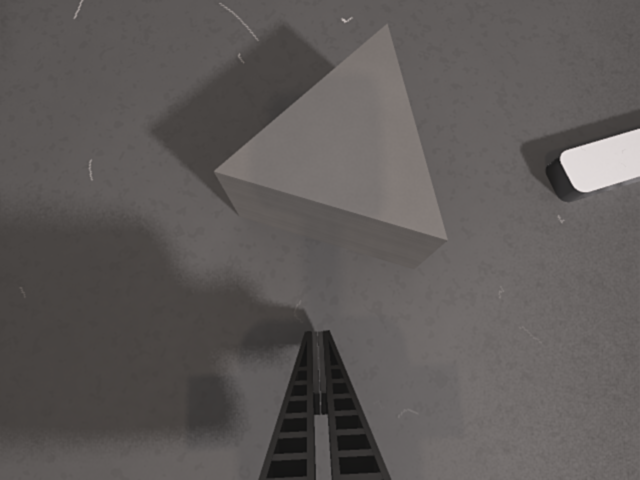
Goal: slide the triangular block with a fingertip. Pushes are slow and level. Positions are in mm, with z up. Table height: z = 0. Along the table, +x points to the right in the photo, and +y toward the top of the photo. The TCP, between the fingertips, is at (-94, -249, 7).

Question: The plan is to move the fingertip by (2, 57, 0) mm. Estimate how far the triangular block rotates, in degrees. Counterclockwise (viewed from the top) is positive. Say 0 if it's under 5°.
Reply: -7
